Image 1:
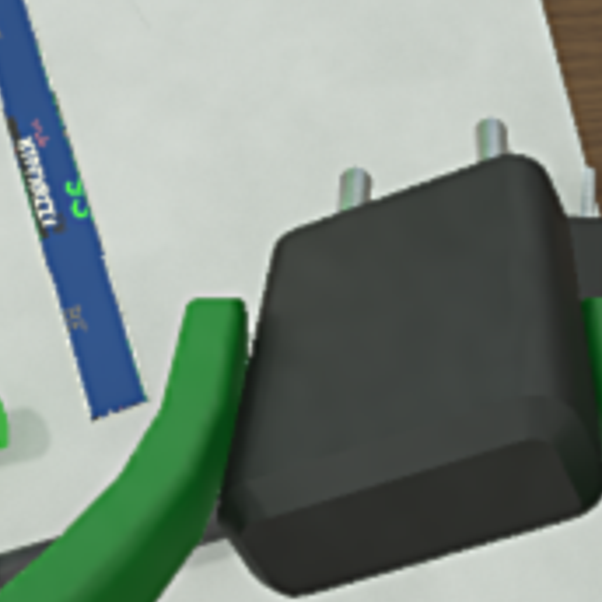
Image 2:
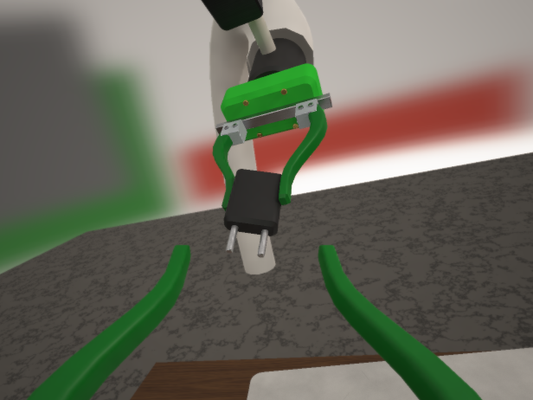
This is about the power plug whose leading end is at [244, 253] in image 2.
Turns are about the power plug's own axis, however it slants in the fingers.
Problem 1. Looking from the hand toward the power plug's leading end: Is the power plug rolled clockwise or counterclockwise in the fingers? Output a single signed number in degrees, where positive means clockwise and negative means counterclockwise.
-23
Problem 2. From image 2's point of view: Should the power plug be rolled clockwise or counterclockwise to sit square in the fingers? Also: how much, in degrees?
23° counterclockwise
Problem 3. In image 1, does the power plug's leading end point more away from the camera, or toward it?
Away
